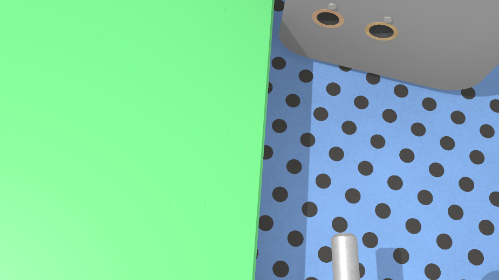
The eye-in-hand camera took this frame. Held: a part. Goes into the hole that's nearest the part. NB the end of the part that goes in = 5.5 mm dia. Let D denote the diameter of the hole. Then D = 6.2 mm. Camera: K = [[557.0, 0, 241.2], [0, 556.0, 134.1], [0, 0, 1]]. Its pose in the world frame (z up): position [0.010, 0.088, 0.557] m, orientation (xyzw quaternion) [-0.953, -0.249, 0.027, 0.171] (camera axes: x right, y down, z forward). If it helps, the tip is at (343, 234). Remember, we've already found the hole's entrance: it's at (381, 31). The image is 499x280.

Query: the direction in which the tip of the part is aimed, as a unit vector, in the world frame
[-0.48, 0.88, -0.01]
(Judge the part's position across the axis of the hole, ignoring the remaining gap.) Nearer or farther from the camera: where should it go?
farther
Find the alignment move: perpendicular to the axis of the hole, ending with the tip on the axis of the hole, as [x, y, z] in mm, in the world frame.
[0.2, 0.1, -3.4]
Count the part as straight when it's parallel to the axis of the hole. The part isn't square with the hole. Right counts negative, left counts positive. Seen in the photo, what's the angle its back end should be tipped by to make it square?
14°
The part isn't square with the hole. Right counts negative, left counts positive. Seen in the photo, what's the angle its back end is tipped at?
-14°
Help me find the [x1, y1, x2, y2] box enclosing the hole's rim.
[369, 24, 393, 38]
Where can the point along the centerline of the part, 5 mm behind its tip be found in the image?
(345, 258)
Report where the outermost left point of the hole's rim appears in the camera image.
(369, 29)
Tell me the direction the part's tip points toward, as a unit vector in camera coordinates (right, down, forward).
[0.00, -0.94, 0.34]
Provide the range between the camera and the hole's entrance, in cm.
14.7 cm
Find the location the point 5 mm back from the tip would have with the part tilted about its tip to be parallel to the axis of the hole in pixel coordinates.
(339, 257)
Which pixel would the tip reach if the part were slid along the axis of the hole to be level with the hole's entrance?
(384, 24)
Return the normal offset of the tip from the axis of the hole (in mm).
3.4 mm
